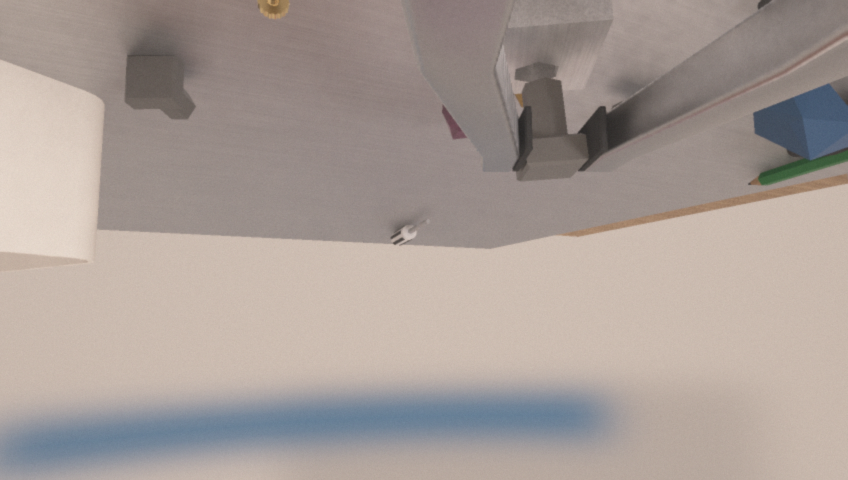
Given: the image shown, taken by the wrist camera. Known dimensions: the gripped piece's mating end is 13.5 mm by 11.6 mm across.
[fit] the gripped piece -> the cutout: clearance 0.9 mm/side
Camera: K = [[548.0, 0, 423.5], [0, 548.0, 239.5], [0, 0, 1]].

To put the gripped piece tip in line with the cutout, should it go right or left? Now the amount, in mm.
left, 1.3 mm
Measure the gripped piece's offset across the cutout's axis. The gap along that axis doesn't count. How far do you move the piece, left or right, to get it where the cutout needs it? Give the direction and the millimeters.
1.3 mm left
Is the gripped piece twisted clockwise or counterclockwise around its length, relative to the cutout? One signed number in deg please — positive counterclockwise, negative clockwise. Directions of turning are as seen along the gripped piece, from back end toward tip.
-6
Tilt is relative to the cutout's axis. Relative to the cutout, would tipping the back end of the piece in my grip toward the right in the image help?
No
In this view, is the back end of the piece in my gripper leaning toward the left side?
No
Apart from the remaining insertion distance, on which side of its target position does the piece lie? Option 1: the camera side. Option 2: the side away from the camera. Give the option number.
2
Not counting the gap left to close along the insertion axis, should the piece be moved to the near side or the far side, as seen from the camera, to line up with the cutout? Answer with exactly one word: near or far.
near
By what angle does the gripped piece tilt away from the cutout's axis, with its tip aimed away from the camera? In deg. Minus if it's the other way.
0
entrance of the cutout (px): (536, 73)
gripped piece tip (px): (541, 86)
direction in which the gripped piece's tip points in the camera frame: [-0.08, -0.98, 0.16]
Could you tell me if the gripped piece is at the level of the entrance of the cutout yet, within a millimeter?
no
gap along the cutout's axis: 3.3 mm
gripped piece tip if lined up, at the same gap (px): (536, 82)
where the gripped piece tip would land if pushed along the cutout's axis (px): (540, 77)
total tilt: 3°
